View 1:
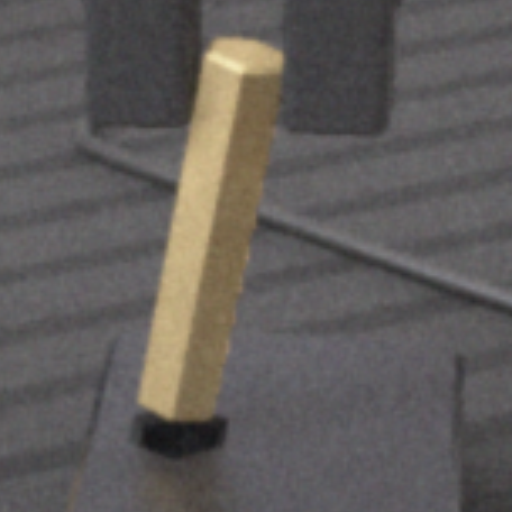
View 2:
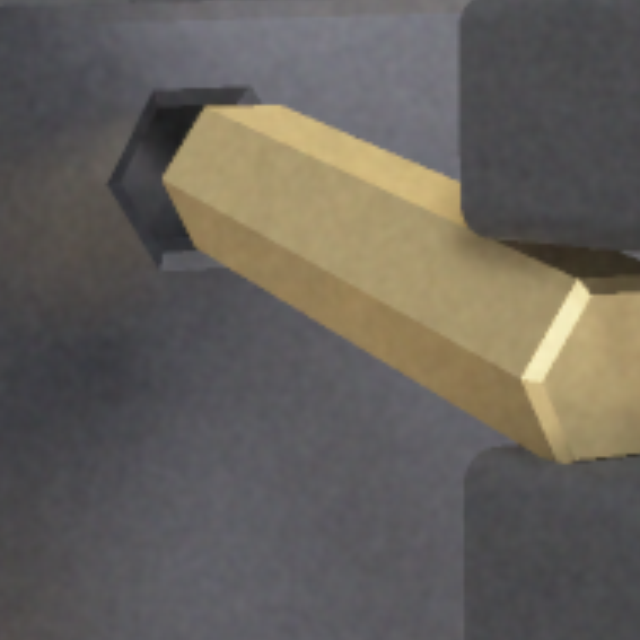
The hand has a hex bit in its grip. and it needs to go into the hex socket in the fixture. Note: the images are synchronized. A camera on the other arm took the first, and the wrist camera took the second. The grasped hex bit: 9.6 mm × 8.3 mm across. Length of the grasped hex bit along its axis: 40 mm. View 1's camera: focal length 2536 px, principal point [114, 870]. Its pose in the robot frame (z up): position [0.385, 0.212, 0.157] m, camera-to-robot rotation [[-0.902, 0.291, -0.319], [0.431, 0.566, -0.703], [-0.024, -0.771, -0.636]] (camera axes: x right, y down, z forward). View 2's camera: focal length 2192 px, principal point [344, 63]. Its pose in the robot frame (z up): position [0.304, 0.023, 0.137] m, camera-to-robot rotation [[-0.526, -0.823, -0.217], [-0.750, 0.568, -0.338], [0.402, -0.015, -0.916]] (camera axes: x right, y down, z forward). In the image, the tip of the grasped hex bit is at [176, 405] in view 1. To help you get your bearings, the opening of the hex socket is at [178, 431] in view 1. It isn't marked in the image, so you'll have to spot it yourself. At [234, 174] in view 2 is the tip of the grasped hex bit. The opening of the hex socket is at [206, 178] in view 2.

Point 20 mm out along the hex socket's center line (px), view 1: [177, 265]
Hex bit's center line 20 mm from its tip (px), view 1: [211, 236]
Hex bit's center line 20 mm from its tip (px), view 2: [398, 258]
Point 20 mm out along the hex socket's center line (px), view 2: [341, 190]
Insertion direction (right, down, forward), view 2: [-0.40, 0.01, 0.92]
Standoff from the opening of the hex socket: 2.8 mm
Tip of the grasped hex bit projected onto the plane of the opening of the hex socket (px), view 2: [217, 172]
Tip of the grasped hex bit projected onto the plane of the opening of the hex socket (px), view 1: [176, 427]
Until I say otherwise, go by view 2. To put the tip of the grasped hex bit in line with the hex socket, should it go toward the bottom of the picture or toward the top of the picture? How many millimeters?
Down, 0.4 mm
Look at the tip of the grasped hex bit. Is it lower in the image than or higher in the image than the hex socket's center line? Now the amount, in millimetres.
Higher, 0.4 mm
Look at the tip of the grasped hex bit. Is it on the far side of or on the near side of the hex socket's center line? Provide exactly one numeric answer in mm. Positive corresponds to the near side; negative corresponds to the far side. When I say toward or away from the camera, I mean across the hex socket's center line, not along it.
-0.6
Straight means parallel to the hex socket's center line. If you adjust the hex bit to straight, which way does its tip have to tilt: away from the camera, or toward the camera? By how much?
Away from the camera, 5 degrees
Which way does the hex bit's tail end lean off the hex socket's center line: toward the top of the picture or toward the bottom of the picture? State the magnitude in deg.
Down, 10°
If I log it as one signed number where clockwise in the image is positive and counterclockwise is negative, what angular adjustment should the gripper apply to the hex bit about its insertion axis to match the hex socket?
-2°
